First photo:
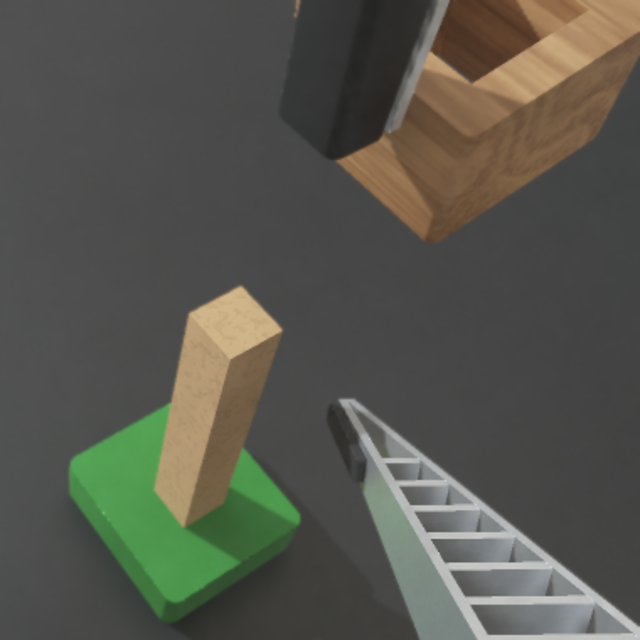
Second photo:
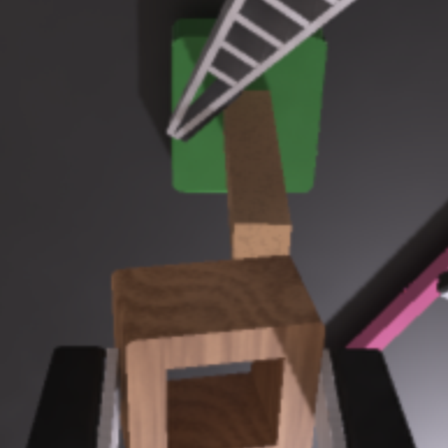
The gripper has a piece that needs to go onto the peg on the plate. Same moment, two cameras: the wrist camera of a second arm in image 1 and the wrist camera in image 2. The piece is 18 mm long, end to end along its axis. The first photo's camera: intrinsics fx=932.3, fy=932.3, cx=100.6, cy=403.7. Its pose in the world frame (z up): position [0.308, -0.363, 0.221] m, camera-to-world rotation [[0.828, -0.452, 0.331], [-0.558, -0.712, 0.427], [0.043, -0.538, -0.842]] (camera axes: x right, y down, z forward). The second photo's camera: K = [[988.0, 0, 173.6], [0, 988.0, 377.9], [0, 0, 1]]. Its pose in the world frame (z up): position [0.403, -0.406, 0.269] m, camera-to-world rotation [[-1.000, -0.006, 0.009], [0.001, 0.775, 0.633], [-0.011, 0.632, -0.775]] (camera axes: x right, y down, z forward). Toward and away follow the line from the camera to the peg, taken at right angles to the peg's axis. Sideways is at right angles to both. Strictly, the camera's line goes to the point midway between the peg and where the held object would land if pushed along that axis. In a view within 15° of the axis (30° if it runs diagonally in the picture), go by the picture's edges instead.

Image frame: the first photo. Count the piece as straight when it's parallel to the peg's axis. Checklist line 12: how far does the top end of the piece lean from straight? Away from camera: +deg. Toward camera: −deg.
-8°
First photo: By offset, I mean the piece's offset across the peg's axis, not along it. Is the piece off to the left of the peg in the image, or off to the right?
It's off to the right.
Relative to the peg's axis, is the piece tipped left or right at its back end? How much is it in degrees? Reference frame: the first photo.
5° left
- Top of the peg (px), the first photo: (235, 321)
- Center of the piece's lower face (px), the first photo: (436, 122)
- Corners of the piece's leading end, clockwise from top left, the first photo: (280, 111), (441, 14), (600, 134), (430, 248)
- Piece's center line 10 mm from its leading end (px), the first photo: (455, 62)
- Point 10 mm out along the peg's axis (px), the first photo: (245, 284)
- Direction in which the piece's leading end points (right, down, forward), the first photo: [0.09, 0.45, 0.89]
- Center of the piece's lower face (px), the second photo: (201, 335)
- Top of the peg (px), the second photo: (261, 249)
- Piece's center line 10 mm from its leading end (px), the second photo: (213, 373)
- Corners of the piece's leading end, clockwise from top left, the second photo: (110, 268), (292, 252), (280, 393), (117, 410)
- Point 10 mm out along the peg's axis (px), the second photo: (264, 276)
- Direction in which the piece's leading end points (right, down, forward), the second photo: [-0.16, -0.62, 0.77]
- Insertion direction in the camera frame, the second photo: [0.01, -0.63, 0.77]
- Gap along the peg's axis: 47 mm
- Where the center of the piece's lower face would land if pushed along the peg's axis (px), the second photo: (198, 193)
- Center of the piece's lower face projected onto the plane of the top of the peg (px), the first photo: (341, 340)
